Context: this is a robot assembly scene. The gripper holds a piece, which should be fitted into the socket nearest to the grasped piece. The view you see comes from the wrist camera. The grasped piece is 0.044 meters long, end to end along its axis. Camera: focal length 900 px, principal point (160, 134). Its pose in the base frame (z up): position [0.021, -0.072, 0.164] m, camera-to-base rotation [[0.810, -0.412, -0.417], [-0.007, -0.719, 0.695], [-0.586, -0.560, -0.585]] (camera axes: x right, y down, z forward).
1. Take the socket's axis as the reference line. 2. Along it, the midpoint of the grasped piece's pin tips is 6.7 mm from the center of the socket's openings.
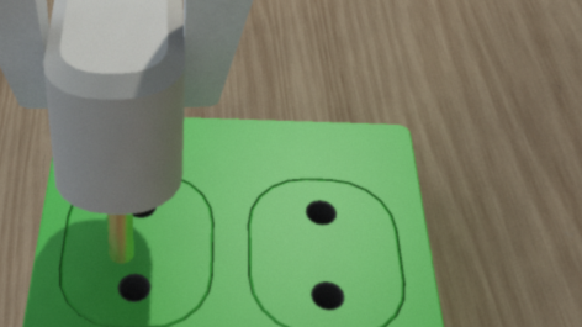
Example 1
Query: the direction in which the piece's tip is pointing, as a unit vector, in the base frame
[-0.58, -0.13, -0.80]
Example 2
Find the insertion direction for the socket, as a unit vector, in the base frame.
[-0.58, 0.04, -0.82]
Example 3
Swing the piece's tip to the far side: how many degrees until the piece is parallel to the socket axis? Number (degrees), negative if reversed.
+10
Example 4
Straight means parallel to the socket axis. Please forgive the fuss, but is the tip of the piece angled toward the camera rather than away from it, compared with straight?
Yes
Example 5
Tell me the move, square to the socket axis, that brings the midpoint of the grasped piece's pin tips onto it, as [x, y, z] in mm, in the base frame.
[2.1, -1.2, -1.6]
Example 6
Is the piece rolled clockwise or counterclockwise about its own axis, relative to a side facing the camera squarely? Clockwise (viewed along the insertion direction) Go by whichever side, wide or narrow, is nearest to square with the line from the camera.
Clockwise
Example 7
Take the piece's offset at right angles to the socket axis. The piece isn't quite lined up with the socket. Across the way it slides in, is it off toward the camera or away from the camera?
away
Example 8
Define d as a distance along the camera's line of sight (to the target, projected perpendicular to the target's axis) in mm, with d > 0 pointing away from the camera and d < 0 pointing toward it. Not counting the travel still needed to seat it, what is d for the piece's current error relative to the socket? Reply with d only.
1.4
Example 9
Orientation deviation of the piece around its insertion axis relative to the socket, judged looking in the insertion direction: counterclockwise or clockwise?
counterclockwise
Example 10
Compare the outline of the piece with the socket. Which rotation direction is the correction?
Clockwise
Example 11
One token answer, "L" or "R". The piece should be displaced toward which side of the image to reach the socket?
R
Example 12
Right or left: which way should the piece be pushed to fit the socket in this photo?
It should be pushed to the right.
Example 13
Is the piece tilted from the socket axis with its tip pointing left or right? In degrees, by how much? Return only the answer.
Left, 1°
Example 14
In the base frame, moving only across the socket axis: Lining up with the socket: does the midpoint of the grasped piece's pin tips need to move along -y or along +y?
-y
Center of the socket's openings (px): (138, 245)
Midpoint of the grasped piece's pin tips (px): (123, 219)
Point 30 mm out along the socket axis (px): (132, 143)
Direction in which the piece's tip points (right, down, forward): [0.00, 0.78, 0.62]
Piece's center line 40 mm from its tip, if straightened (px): (112, 66)
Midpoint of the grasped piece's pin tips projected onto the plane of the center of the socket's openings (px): (124, 240)
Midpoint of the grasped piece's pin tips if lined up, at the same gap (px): (137, 224)
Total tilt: 10°
